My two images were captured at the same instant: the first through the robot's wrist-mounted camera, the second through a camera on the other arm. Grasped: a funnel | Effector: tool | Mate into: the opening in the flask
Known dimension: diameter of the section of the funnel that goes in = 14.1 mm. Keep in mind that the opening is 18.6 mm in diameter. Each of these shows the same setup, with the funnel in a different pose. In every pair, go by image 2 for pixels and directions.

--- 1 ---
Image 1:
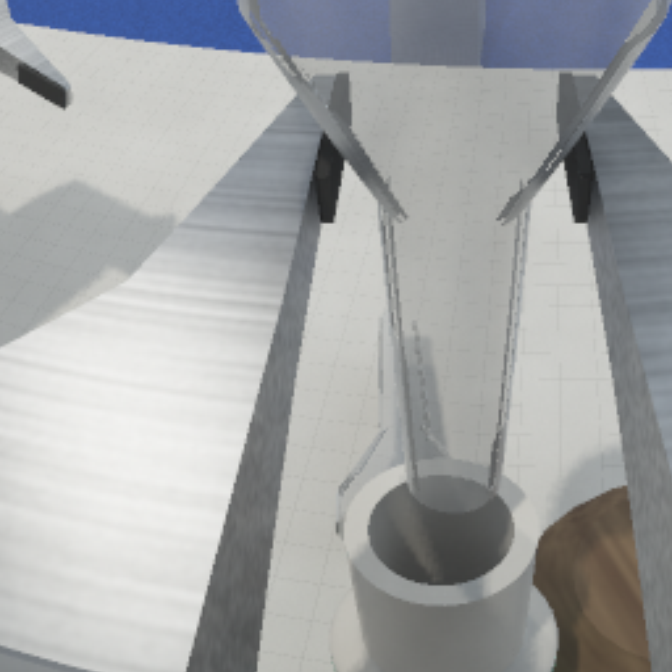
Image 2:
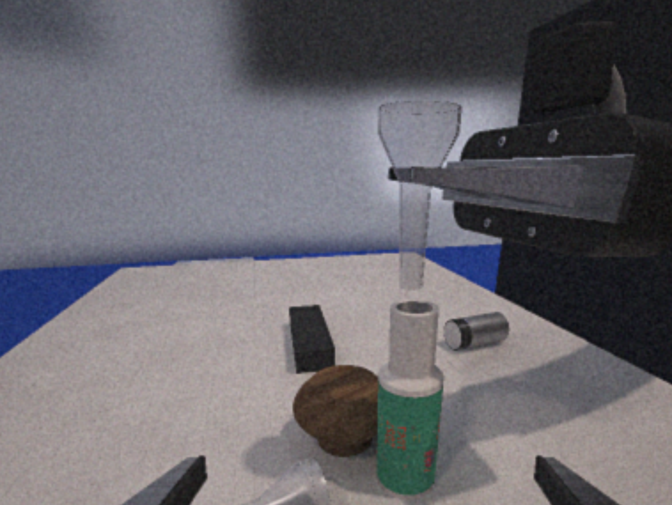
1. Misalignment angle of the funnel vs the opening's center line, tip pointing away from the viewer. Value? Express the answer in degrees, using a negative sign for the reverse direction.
0.0
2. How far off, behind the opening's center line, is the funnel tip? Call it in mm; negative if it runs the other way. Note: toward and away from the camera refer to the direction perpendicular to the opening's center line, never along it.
0.6
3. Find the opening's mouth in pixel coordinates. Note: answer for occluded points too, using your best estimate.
[414, 307]

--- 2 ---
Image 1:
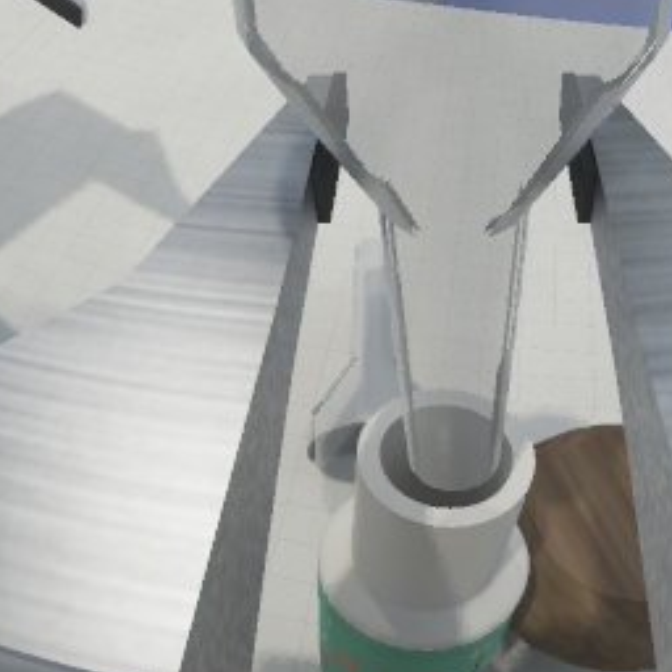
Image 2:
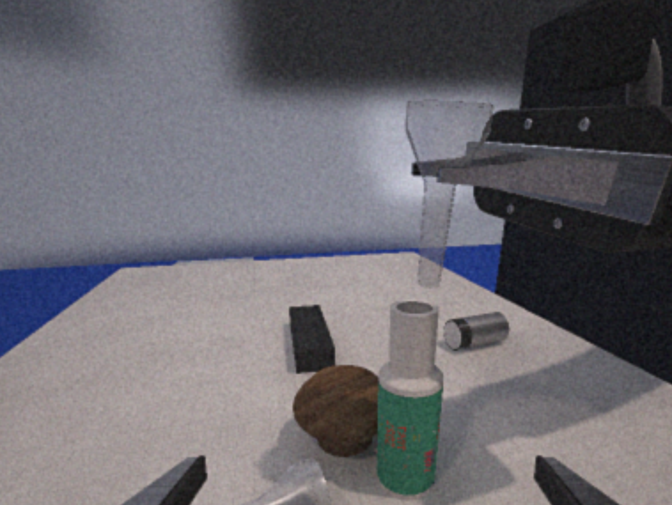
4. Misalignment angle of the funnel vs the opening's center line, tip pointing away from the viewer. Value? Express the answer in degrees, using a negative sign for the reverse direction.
5.1
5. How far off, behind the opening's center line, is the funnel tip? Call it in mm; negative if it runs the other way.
3.3
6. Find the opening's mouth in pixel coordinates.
[414, 307]

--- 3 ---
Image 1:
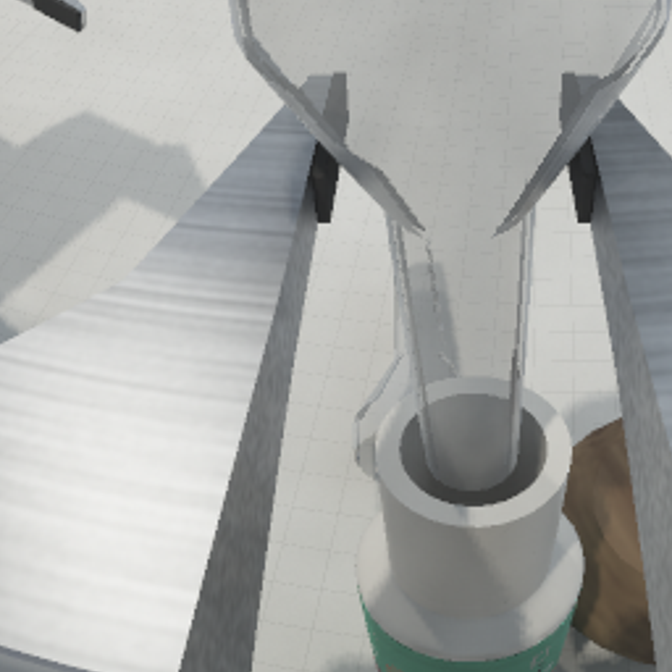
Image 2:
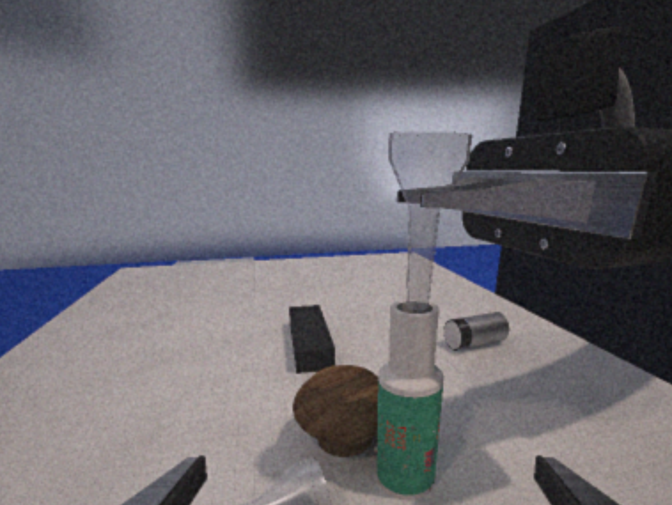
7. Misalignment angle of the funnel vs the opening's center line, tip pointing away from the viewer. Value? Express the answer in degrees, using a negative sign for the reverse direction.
1.8
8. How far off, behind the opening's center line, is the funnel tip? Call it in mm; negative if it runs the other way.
0.5
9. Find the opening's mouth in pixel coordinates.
[414, 307]

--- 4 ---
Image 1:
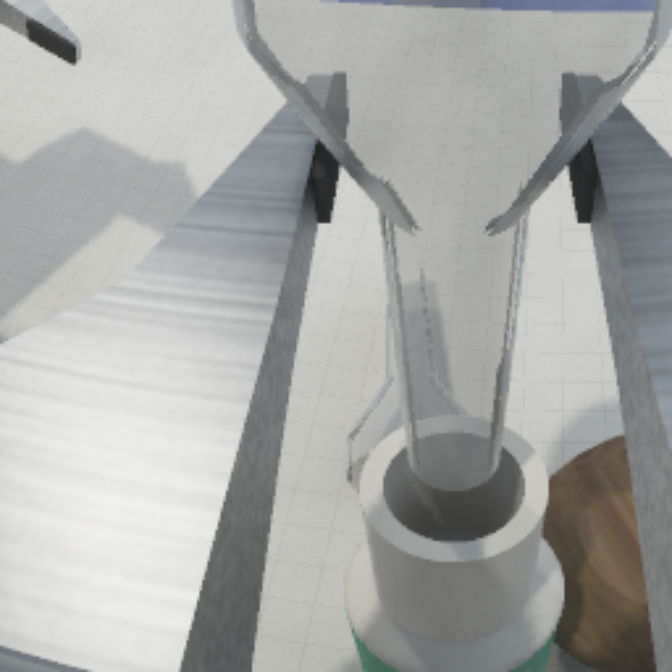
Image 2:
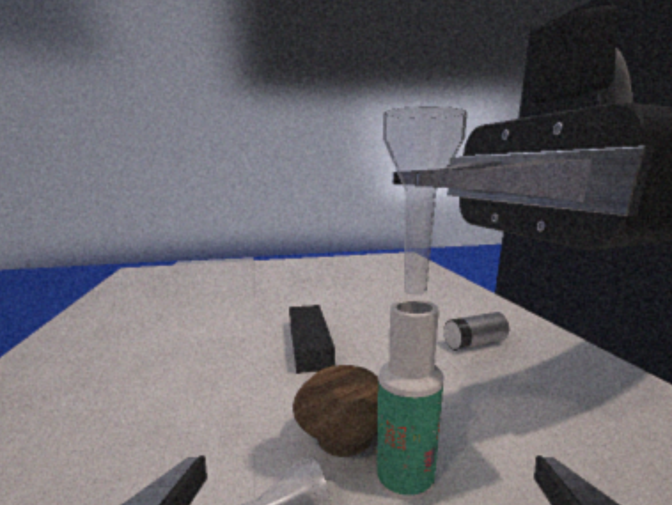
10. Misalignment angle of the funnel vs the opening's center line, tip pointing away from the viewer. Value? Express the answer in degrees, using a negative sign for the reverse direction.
0.0
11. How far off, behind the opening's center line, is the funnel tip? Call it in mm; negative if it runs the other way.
0.0
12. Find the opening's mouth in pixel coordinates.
[414, 307]

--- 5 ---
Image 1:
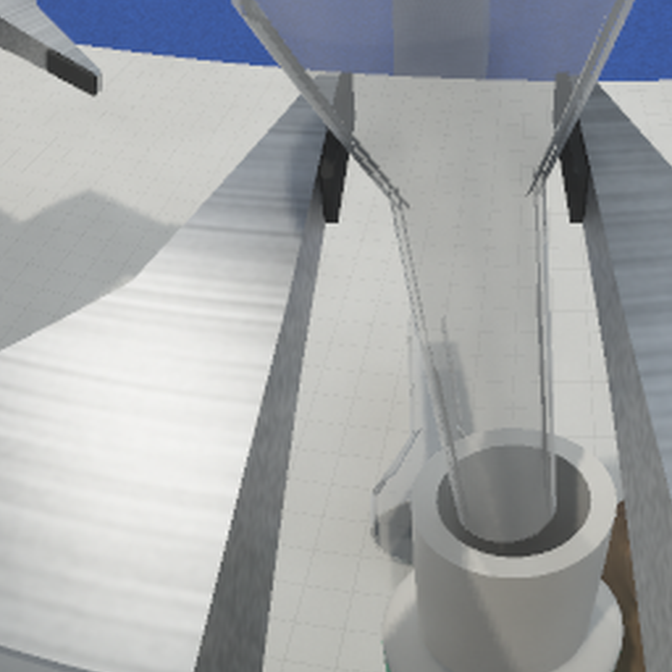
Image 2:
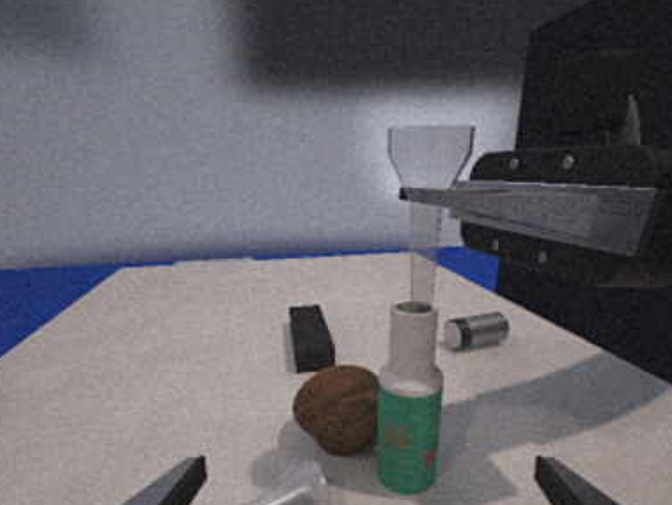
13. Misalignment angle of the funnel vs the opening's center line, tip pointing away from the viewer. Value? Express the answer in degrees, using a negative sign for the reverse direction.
7.1
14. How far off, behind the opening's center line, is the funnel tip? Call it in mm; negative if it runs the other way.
0.7
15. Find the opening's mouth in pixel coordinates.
[414, 307]
